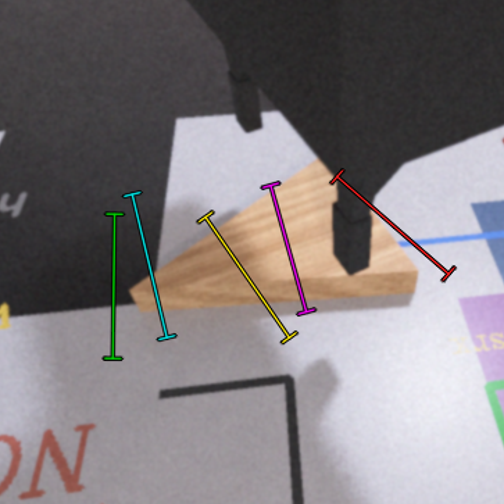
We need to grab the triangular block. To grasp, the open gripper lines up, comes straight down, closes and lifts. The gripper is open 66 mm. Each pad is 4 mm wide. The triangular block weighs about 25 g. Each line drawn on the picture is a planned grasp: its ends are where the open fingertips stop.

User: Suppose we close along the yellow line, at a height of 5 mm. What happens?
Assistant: It's held firmly, and lifts cleanly.
